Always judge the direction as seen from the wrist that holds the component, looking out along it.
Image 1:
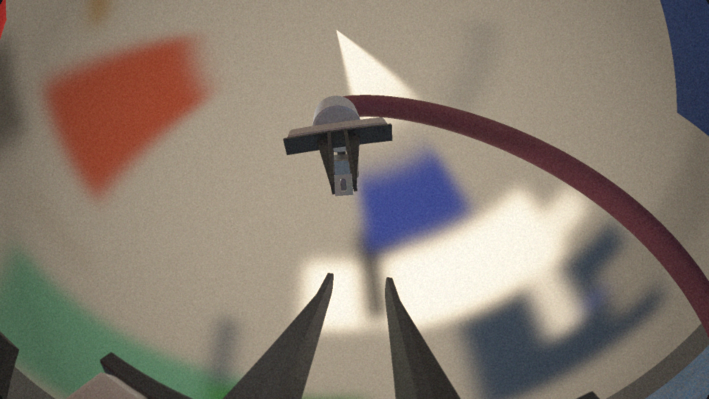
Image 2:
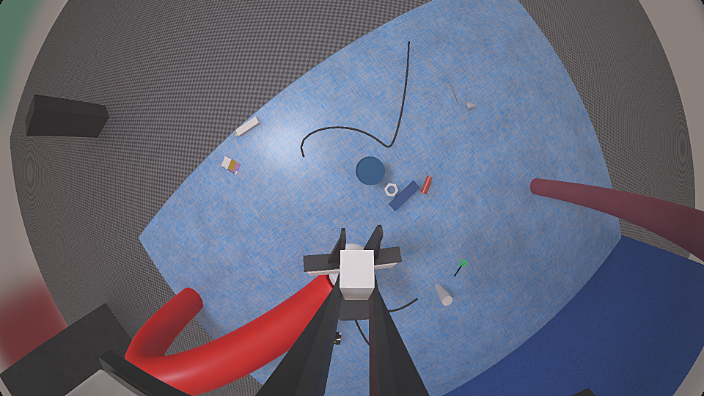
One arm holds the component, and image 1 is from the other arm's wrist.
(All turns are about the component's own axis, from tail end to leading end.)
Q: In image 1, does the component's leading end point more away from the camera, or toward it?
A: toward

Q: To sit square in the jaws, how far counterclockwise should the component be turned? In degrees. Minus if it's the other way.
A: -4
